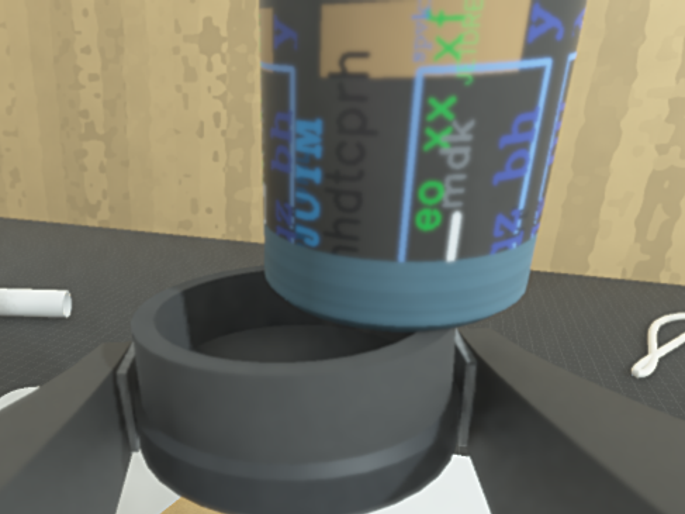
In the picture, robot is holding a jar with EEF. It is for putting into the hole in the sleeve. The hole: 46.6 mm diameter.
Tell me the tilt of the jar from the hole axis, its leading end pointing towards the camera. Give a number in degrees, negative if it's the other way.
-6.3
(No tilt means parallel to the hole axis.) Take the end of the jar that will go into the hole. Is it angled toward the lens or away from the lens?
Away from the lens
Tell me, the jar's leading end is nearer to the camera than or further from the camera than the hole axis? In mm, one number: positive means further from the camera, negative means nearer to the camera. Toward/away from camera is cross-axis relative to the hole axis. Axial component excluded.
6.7
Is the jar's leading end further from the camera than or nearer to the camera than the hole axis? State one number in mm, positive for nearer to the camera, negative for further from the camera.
-6.7
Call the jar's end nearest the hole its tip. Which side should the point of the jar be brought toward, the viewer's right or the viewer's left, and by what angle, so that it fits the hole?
The viewer's right, 2.5°
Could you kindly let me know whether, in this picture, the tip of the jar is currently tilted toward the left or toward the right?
The tip is tilted toward the left.
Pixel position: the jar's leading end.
[388, 278]
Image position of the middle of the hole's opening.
[289, 305]
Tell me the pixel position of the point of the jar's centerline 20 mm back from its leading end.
[399, 161]
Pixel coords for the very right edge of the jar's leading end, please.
[507, 280]
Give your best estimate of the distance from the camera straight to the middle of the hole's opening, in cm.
10.2 cm
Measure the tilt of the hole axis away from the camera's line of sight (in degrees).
70.6
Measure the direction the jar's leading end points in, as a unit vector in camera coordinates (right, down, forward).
[0.04, 0.87, 0.49]
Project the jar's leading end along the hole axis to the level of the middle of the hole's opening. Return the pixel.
[388, 291]
